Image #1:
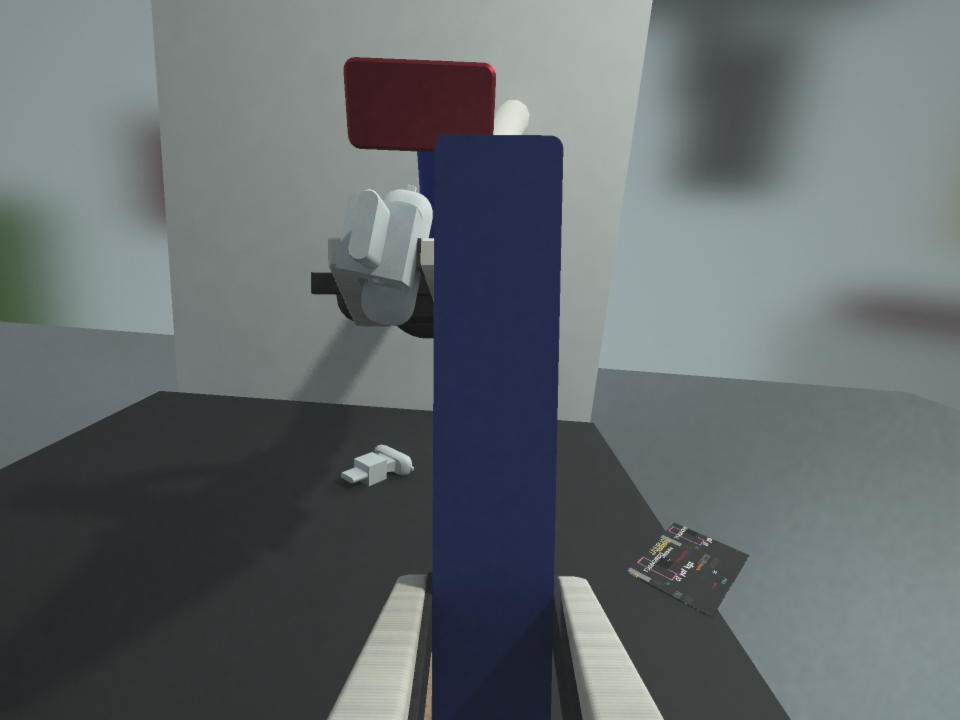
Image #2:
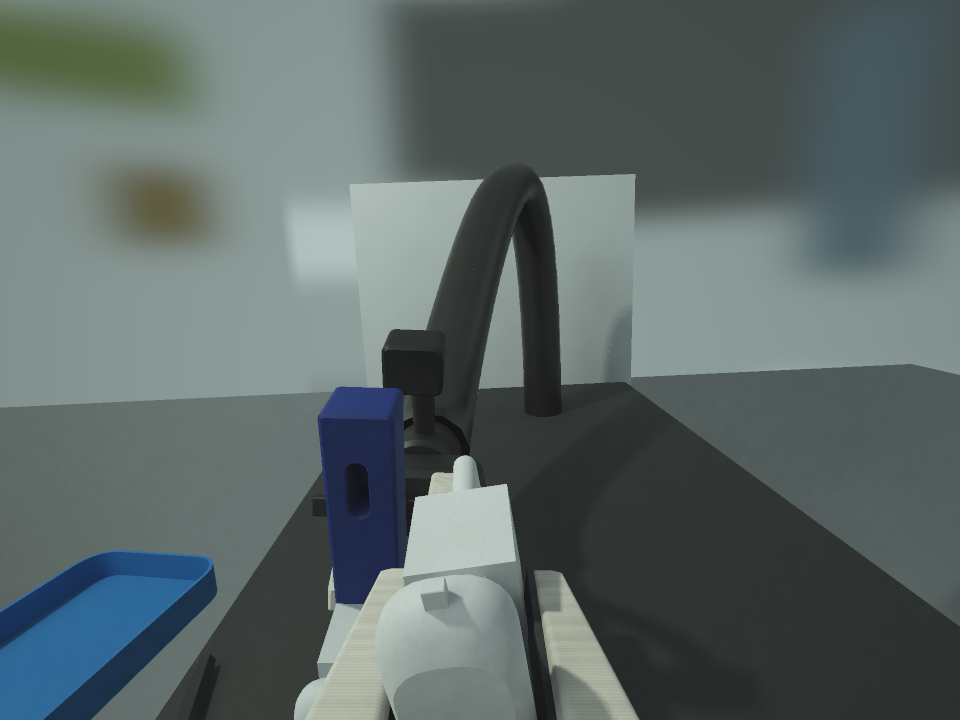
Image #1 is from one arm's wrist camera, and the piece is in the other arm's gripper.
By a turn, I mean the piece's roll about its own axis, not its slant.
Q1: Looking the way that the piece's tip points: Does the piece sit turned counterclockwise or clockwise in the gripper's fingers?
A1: counterclockwise
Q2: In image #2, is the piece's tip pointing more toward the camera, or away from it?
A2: away
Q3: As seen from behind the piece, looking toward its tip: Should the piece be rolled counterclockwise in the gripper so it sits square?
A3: no
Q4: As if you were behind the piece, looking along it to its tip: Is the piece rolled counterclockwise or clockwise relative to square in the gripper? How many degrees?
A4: 11° counterclockwise
